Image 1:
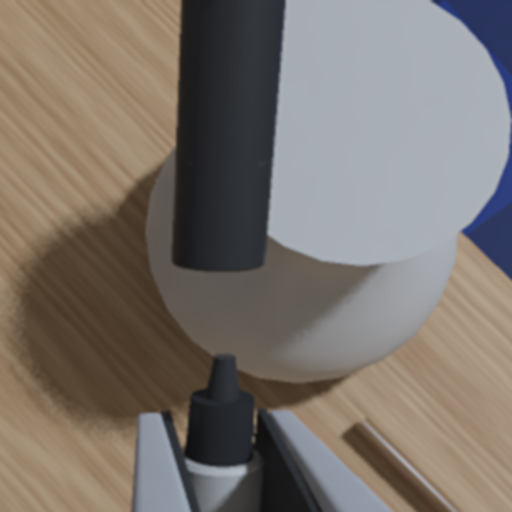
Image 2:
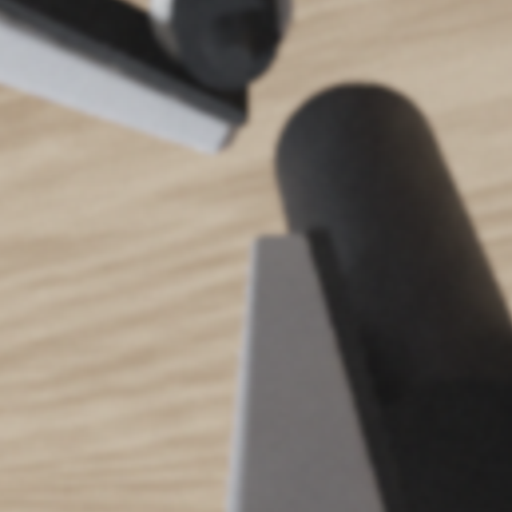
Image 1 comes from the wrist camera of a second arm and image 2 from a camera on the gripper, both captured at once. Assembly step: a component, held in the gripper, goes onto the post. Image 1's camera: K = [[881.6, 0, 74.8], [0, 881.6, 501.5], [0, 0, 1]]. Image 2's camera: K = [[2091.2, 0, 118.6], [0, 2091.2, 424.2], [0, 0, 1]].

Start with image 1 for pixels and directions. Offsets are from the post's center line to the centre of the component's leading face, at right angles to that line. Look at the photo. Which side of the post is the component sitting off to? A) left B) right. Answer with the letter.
A
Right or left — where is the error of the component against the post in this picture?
Left
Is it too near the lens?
No
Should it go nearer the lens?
Yes
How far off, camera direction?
9.1 mm too far from the camera.
